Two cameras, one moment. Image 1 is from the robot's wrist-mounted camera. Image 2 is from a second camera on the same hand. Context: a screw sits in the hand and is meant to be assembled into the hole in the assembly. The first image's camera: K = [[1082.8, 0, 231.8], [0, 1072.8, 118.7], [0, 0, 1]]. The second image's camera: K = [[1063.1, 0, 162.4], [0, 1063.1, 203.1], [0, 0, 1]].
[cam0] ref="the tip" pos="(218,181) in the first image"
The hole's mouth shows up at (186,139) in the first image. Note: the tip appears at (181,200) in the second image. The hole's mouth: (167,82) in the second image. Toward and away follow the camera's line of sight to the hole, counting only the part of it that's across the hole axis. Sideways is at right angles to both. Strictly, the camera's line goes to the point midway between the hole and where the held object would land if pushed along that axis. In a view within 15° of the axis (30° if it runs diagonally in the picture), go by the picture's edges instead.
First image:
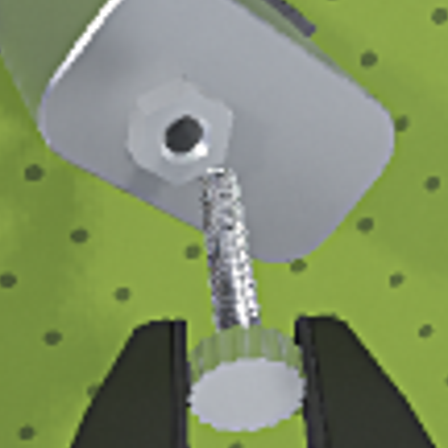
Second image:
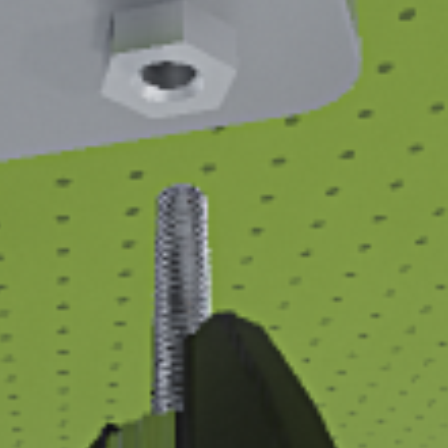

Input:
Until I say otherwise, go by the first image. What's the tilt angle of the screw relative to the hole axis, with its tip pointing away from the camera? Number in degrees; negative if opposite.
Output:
-1

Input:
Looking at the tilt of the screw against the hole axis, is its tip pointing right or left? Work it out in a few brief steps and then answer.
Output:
Tip at (218,181)
30 mm back along its center line: (240,340)
If it were straight, that would be at (306,300)
The difference has a component of 77.9 px left
At about 7.98 px/mm, that's 77.9 / 7.98 = 9.8 mm
Its back end leans asin(9.8 / 30) = 19° that way, so its tip points right
So: right

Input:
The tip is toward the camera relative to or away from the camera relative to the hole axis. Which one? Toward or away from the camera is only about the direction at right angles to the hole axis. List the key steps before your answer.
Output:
The first image: tip at (218,181), hole at (186,139)
The second image: tip at (181,200), hole at (167,82)
Let g be the gap along the axis, d the offset away from the first image's camera, and s the offset to the right in the first image
s ≈ 0.1 mm
In the first image it looks 7.9 mm out along the axis: 0.58 g + 0.82 d = 7.9
In the second image it looks 13.4 mm out along the axis: 0.84 g - 0.01 d + 0.54 s = 13.4
Solving: g = 15.9 mm, d = -1.6 mm
So: toward

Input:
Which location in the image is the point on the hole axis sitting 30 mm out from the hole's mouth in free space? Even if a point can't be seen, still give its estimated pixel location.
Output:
(261,240)

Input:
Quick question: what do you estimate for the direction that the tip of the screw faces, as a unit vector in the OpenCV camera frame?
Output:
[-0.10, -0.63, 0.77]

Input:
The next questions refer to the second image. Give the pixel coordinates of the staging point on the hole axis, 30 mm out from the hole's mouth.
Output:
(166,315)

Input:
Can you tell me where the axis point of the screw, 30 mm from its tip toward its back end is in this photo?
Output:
(182,422)

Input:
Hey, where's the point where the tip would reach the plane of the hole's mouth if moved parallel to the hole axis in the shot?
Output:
(181,83)

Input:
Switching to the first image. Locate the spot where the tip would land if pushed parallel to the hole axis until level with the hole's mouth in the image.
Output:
(181,132)
